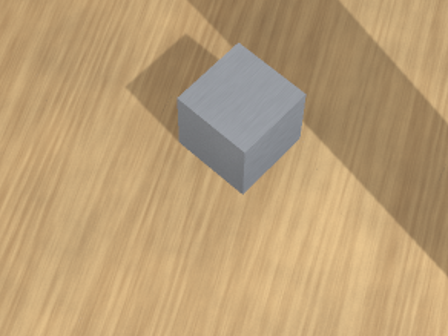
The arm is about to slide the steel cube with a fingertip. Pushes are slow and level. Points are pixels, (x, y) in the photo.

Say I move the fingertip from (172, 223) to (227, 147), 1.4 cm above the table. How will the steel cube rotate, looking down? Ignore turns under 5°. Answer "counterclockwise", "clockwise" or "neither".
neither

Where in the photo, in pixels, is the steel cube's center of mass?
(240, 119)
